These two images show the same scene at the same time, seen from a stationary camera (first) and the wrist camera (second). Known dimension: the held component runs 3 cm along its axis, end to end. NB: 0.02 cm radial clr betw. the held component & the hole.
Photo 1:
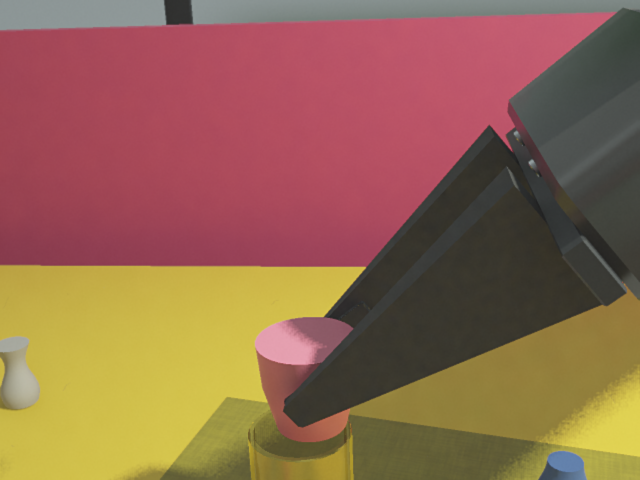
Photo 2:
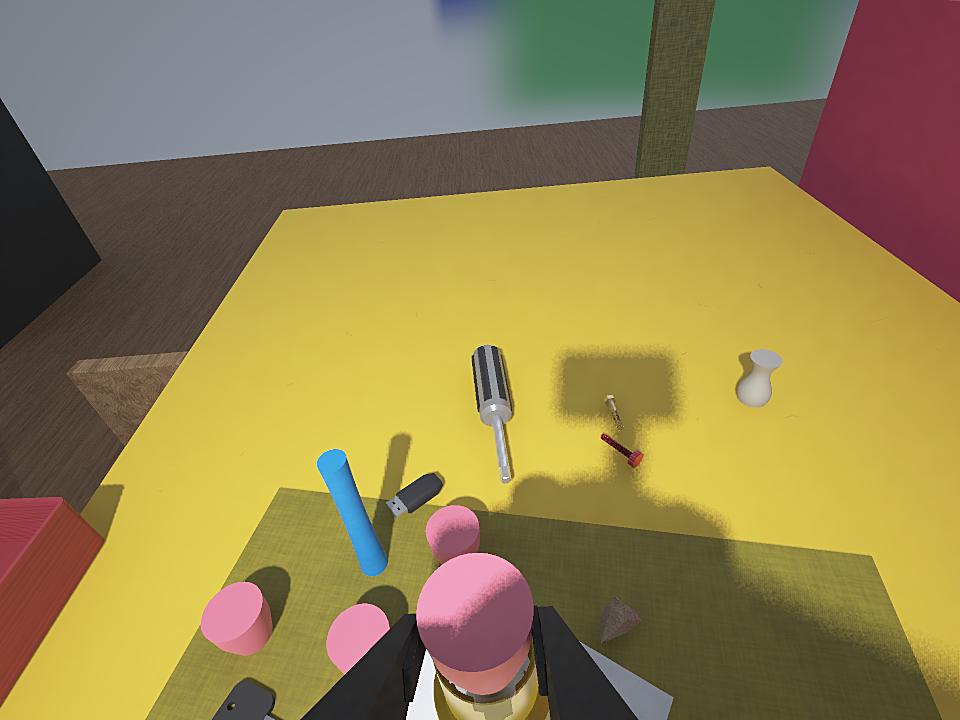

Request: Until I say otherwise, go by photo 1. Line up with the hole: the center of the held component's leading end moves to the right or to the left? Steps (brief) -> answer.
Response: Bottom at [311, 421], hole at [299, 429]
Gap along the axis ≈ 3.3 mm
Pushed straight in, it lands at [312, 430]
Its miss has a component of 12.3 px to the right
Scale that way ≈ 3.09 px/mm
Offset = 12.3 / 3.09 = 4.0 mm
=> Left

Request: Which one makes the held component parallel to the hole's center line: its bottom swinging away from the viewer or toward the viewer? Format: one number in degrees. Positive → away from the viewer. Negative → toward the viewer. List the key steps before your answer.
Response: Bottom at [311, 421]
20 mm back along its center line: [308, 366]
If it were straight, that would be at [309, 366]
The difference has a component of 0.2 px toward the viewer
At about 1.56 px/mm, that's 0.2 / 1.56 = 0.1 mm
Its tail end leans asin(0.1 / 20) = 0° that way
=> 0

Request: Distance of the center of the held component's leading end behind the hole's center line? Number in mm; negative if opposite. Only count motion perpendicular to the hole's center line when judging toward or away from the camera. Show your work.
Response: Photo 1: bottom at [311, 421], hole at [299, 429]
Photo 2: bottom at [483, 652], hole at [484, 643]
Let g be the gap along the axis, d the offset away from photo 1's camera, and s the offset to the right in photo 1
s ≈ 4.0 mm
In photo 1 it looks 2.3 mm out along the axis: 0.84 g + 0.55 d = 2.3
In photo 2 it looks -0.7 mm across the axis (right is positive): 1.0 d - 0.01 s = -0.7
Solving: g = 3.2 mm, d = -0.7 mm
=> -0.7

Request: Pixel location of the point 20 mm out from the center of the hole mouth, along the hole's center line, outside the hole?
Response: [297, 375]

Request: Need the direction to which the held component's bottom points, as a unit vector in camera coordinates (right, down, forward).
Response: [0.06, 0.94, 0.35]

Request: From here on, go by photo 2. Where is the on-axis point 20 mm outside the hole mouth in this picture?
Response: [479, 615]

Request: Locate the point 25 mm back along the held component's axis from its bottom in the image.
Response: [476, 615]

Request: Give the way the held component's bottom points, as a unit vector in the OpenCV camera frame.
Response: [0.09, 0.78, 0.62]

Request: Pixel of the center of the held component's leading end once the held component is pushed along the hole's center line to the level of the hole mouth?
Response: [484, 657]

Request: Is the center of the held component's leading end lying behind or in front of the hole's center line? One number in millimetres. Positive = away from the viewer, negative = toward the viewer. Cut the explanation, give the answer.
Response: -4.0

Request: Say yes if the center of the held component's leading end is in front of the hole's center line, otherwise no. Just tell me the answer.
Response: Yes
